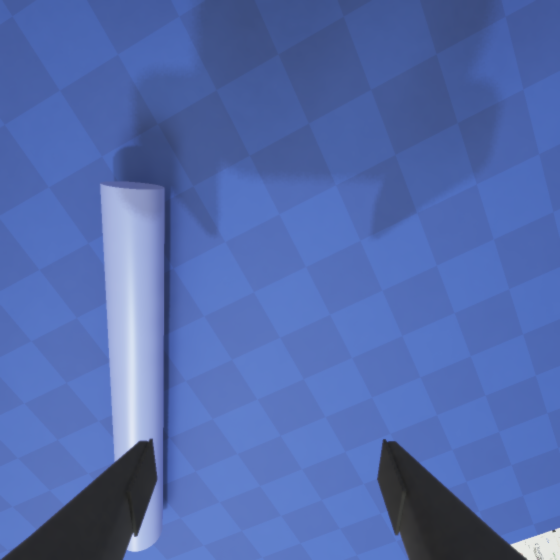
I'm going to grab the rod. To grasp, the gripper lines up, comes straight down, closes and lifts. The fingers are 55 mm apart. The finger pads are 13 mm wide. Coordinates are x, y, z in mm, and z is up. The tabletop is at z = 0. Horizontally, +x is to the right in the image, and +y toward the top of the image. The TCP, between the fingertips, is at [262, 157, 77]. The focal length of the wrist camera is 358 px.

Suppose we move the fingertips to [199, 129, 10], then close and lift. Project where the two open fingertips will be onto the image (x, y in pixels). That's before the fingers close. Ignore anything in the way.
[66, 389] and [191, 390]

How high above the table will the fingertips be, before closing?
10 mm

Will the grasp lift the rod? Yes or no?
Yes
